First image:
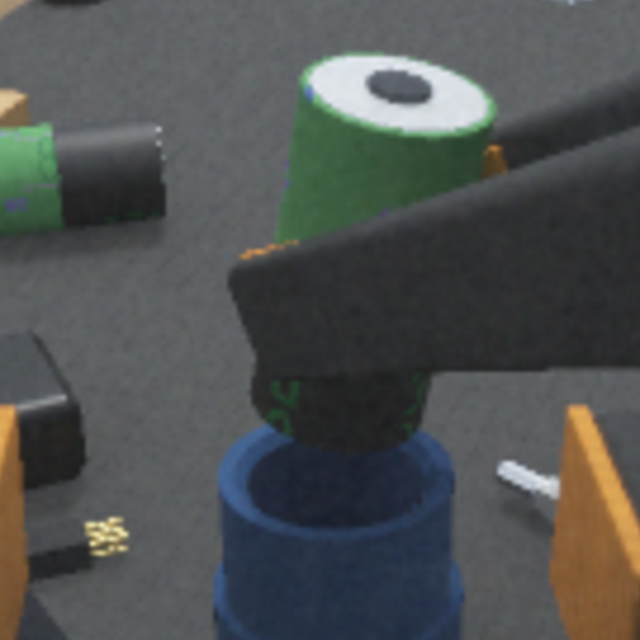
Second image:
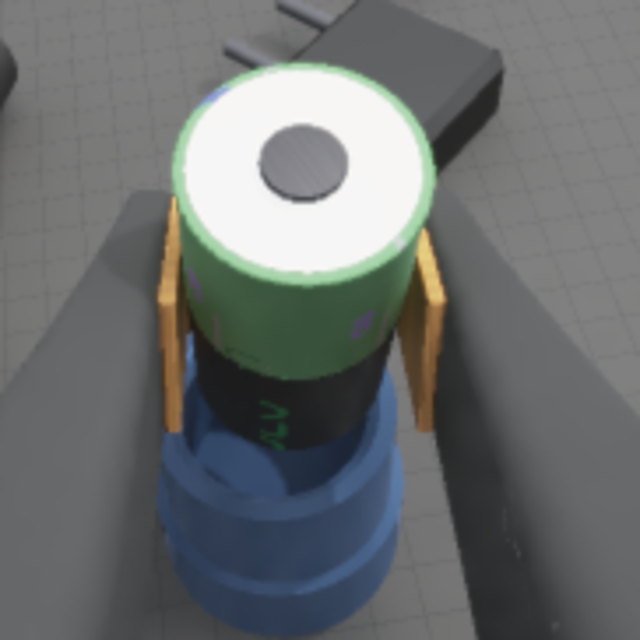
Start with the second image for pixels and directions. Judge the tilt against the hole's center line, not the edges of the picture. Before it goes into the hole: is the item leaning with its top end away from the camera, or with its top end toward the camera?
toward
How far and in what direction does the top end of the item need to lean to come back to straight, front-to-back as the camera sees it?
10° away from the camera
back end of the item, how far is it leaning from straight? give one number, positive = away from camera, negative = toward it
-10°
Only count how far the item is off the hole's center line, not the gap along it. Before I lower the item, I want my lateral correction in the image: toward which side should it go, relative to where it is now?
The left.
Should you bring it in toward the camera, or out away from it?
In toward the camera
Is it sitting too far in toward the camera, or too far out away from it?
Too far out away from it
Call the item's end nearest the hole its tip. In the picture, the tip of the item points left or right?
left
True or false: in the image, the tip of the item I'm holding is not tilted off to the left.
False
